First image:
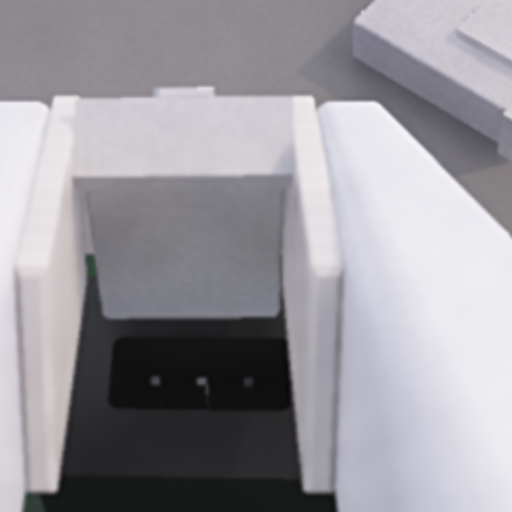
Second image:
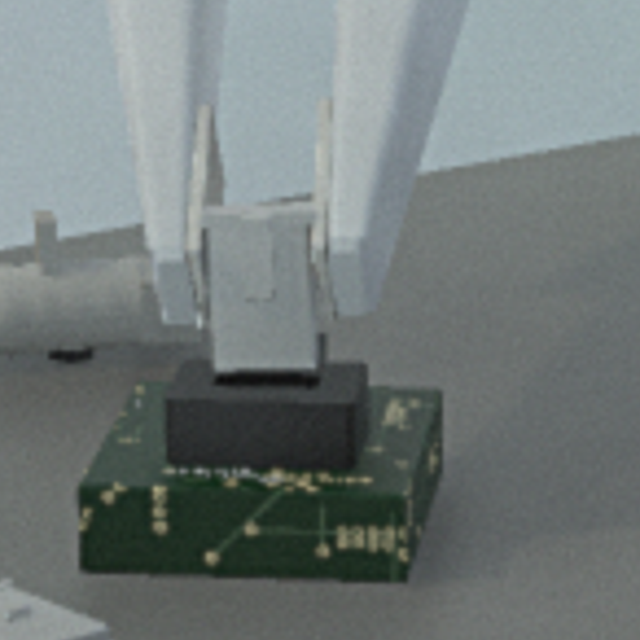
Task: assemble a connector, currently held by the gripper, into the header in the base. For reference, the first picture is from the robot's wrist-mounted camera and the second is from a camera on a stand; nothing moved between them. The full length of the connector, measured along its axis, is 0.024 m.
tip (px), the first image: (190, 285)
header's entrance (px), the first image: (200, 373)
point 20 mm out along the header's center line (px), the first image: (186, 249)
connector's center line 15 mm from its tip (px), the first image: (186, 198)
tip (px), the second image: (266, 365)
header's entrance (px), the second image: (267, 380)
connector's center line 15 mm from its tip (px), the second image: (261, 268)
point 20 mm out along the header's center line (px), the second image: (264, 254)
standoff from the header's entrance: 4.5 mm
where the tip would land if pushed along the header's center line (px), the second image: (267, 393)
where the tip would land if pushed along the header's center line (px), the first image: (194, 312)
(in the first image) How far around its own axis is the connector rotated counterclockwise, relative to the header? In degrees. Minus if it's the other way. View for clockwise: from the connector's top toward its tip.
3
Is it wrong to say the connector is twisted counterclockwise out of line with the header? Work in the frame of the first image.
No
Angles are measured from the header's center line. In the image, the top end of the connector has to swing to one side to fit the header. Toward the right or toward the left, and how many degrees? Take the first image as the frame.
Toward the left, 2°
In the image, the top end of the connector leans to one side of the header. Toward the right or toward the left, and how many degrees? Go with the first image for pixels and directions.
Toward the right, 2°
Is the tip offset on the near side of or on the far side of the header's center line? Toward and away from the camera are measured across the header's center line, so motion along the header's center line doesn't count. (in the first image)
far side
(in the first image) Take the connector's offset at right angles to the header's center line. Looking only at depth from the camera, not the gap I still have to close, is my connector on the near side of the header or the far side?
It's on the far side.
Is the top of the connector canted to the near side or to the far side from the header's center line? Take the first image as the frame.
near side
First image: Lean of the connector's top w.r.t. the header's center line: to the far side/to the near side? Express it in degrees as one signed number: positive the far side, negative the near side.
-4
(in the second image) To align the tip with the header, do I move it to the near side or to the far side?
far side
